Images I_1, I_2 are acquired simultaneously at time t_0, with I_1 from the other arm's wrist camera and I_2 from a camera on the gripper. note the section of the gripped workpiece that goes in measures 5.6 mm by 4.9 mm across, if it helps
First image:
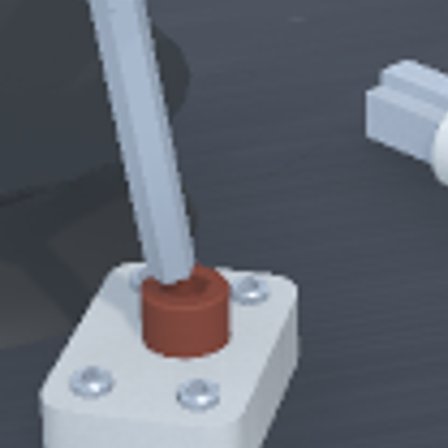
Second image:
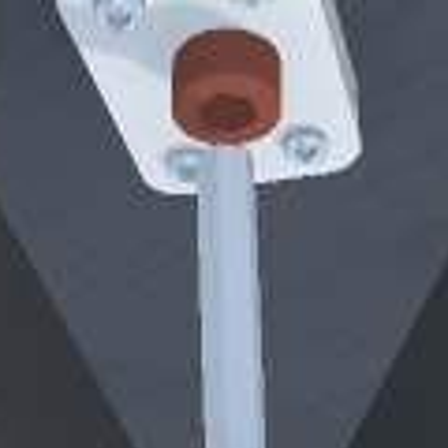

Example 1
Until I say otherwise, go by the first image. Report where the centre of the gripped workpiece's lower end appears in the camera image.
(172, 269)
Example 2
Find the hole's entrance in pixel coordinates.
(184, 285)
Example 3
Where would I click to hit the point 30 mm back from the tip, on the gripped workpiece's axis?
(130, 69)
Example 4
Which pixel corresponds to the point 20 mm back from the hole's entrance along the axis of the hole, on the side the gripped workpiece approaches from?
(179, 129)
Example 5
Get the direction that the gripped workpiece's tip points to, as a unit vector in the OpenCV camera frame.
[0.15, 0.70, 0.70]
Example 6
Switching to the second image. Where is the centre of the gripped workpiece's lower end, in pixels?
(224, 153)
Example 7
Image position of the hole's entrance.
(227, 113)
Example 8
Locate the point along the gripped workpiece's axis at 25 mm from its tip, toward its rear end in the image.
(233, 399)
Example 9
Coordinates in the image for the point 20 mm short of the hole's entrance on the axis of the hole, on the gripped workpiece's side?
(227, 276)
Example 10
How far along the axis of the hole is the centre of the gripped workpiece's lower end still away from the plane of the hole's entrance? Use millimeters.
3.2 mm
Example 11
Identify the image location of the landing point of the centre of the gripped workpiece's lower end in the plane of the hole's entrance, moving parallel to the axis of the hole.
(224, 129)
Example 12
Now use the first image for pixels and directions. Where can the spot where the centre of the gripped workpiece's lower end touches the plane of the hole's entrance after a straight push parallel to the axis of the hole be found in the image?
(173, 293)
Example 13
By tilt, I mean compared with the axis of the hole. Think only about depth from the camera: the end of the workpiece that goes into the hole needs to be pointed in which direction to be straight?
Toward the camera
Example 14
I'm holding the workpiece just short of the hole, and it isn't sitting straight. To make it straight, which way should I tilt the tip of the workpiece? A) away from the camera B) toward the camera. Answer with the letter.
B
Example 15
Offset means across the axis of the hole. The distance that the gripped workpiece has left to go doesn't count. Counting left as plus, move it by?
-1.4 mm
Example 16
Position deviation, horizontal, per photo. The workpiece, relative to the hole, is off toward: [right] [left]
Left
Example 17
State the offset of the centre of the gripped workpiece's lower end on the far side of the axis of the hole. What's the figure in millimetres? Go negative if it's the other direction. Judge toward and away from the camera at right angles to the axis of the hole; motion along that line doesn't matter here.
-1.9
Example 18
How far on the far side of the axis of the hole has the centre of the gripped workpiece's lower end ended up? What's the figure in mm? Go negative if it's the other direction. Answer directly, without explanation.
-1.9
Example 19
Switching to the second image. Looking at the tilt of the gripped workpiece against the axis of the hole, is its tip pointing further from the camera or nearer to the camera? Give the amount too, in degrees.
nearer, 16.3°
